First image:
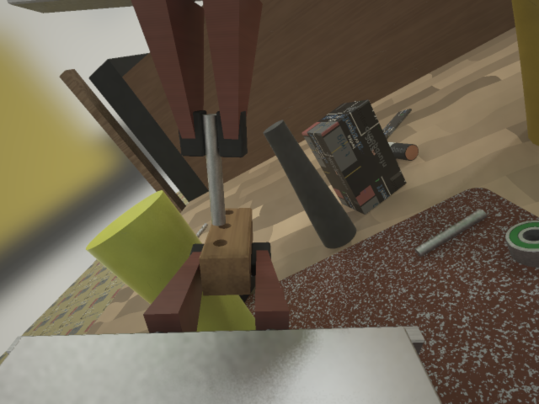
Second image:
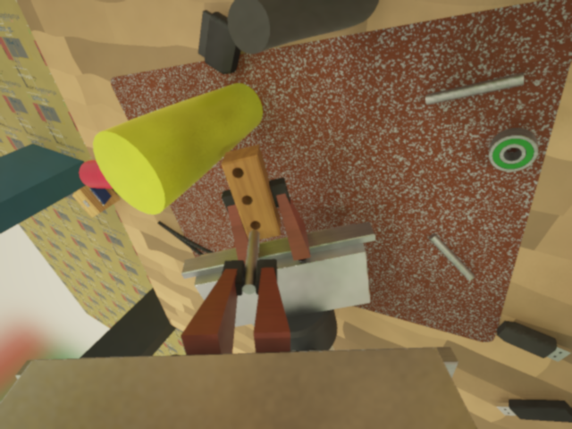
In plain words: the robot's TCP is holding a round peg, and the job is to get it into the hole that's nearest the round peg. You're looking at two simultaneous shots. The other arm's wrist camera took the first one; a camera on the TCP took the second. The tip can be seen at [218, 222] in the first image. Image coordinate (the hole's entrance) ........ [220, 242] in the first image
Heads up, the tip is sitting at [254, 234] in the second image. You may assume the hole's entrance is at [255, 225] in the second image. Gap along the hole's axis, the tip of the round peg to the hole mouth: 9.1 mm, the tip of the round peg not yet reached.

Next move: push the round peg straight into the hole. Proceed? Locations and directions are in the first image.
Yes. It's lined up and straight, so push it straight in.

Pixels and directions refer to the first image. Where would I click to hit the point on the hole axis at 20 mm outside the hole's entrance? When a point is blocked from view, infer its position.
[216, 197]

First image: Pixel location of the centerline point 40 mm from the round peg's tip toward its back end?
[210, 120]

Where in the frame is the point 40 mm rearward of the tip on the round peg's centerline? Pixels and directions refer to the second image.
[249, 286]

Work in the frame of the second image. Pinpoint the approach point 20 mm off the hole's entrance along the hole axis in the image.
[253, 246]

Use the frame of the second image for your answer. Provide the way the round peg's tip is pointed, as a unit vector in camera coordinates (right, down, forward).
[-0.02, -0.51, 0.86]

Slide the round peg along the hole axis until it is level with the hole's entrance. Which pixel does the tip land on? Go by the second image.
[255, 225]

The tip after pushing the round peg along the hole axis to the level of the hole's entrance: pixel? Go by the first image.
[220, 242]
